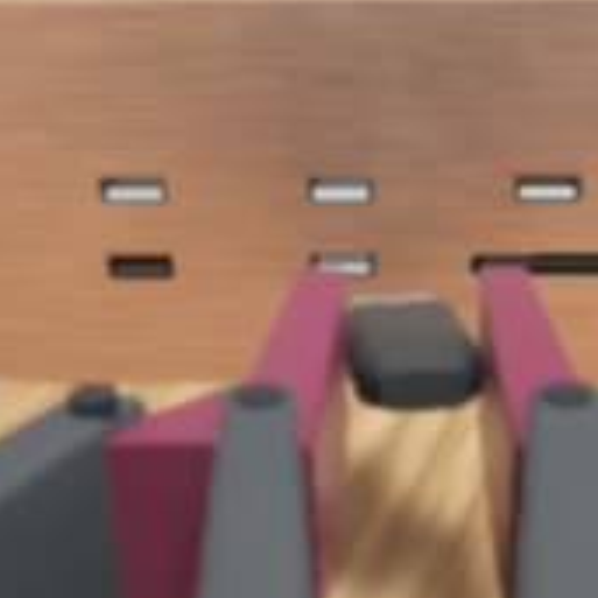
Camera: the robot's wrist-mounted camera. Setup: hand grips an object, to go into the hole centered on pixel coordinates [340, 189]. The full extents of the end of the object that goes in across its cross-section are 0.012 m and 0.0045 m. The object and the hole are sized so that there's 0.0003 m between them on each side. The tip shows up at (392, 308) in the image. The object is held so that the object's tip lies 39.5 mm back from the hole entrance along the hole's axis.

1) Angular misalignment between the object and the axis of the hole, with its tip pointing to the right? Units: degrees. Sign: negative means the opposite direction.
-5
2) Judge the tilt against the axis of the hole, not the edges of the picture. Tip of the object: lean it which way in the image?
Right
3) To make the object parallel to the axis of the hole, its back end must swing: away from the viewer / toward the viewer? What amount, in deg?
Away, 7°
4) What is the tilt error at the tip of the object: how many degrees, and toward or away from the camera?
7° away from the camera
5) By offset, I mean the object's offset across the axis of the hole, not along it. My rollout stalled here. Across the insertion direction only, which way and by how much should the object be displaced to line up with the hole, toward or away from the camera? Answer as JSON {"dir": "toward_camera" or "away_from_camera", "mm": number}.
{"dir": "toward_camera", "mm": 7}
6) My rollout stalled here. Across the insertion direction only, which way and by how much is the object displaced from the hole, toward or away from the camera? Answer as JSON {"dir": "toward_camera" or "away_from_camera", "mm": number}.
{"dir": "away_from_camera", "mm": 7}
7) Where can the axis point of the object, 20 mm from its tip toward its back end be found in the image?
(406, 344)
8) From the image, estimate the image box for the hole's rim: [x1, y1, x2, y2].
[305, 176, 374, 203]
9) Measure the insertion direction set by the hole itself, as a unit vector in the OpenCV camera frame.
[0.00, -0.38, 0.93]
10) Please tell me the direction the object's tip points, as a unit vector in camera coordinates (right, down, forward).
[-0.11, -0.27, 0.96]
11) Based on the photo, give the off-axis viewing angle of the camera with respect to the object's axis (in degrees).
15°
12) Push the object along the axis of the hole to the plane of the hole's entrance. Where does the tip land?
(395, 236)
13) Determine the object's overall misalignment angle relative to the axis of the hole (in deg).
9°
